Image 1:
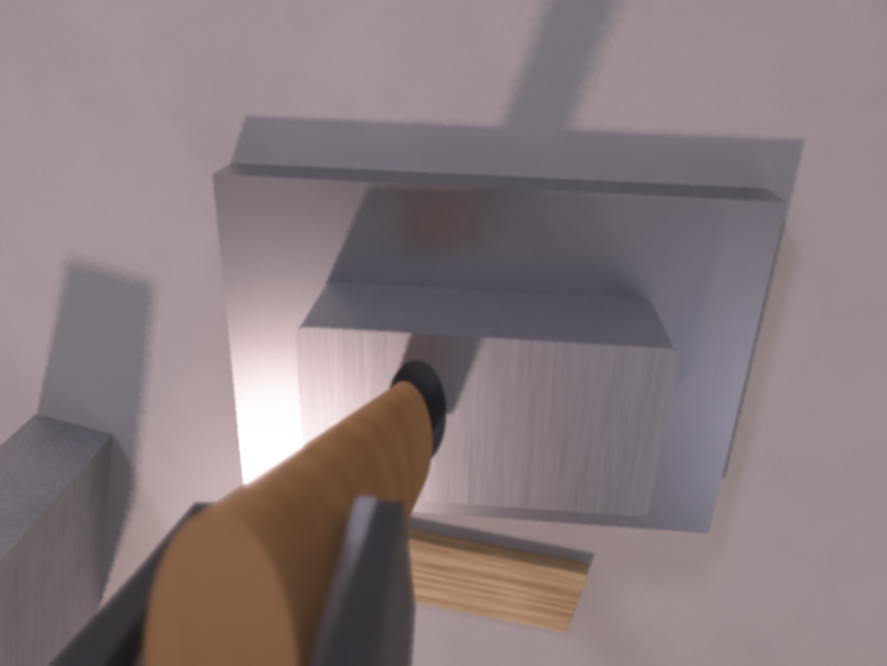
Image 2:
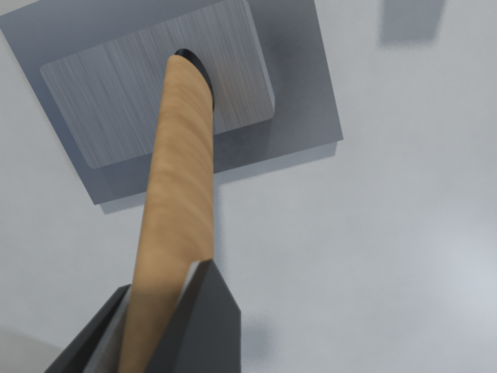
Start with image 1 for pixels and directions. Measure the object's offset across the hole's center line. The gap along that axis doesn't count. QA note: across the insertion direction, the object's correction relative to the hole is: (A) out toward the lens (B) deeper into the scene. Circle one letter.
A
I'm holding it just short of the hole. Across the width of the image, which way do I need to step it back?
To the right.
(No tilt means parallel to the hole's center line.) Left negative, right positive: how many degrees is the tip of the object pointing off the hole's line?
5.1°
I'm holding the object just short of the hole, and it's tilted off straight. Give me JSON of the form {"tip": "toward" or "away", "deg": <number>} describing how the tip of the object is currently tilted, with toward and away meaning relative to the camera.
{"tip": "away", "deg": 23.0}
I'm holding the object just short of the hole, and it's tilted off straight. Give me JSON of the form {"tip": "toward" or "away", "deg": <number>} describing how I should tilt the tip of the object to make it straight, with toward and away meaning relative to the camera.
{"tip": "toward", "deg": 23.0}
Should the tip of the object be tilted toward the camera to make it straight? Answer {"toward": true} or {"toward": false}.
{"toward": true}
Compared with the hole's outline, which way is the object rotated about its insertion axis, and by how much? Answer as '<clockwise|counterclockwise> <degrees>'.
counterclockwise 5.5
